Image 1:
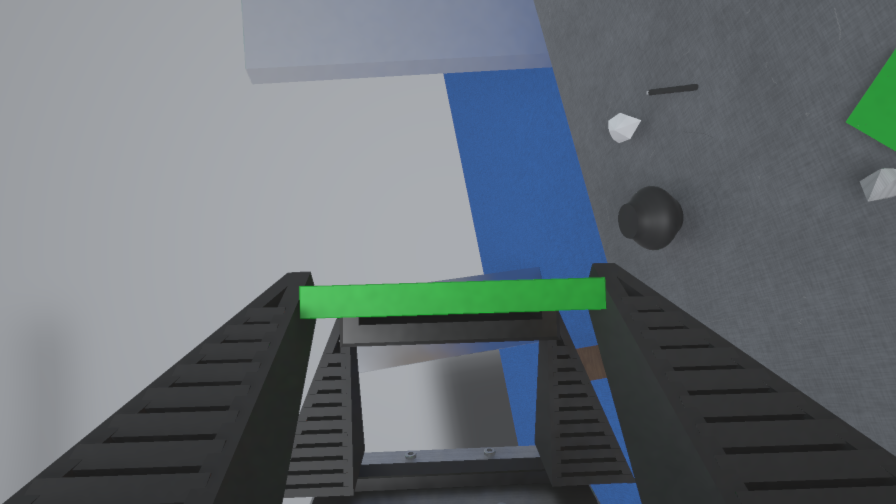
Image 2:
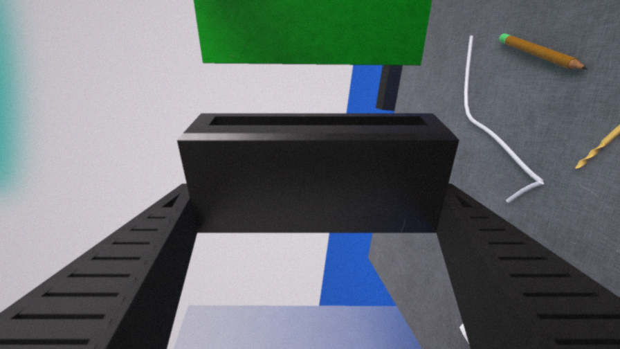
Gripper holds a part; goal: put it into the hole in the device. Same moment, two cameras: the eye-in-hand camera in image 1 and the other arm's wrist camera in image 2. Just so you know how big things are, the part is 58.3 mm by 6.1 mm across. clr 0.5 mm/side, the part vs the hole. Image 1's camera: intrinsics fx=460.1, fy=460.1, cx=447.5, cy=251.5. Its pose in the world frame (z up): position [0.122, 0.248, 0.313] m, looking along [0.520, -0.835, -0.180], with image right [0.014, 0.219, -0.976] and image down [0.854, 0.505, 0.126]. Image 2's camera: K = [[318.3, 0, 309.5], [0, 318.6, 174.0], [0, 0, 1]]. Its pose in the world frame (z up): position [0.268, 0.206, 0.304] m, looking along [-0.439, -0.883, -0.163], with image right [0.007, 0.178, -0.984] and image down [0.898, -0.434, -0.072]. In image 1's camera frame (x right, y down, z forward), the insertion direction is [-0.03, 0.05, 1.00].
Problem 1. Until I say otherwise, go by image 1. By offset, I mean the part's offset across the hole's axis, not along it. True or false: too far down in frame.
False
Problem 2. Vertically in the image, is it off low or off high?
High
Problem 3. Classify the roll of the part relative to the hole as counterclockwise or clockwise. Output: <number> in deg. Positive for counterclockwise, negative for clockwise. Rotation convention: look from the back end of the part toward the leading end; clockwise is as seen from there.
0
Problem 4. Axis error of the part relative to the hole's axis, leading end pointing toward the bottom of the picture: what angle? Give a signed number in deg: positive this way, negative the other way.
+1
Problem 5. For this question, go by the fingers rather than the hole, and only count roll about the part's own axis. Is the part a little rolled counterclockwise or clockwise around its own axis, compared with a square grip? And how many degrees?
0°
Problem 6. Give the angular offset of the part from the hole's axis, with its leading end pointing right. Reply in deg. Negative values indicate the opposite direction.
-1
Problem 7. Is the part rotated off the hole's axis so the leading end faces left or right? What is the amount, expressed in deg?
left, 1°
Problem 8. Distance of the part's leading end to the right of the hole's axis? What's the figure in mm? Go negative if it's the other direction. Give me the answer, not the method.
-1.9
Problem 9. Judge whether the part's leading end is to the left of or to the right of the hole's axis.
left
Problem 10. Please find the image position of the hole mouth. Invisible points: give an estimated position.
x=450, y=311
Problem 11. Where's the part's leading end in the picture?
x=446, y=292
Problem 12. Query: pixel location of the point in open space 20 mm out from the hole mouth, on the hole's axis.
x=453, y=316
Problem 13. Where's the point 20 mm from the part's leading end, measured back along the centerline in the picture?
x=448, y=294
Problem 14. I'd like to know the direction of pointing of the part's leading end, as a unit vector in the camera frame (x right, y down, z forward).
[-0.04, 0.07, 1.00]
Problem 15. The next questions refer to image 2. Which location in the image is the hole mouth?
x=317, y=120
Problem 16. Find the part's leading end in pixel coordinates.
x=311, y=62
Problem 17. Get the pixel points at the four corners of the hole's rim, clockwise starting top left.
x=215, y=116, x=420, y=116, x=427, y=125, x=208, y=125
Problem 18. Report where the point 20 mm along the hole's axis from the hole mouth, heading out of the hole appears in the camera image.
x=318, y=44
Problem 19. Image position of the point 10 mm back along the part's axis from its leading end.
x=312, y=22
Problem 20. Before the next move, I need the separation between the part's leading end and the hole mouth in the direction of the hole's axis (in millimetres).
14.4 mm
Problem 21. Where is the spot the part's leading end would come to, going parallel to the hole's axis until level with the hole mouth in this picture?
x=311, y=112
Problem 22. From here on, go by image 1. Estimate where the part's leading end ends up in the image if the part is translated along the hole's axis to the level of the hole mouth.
x=444, y=290
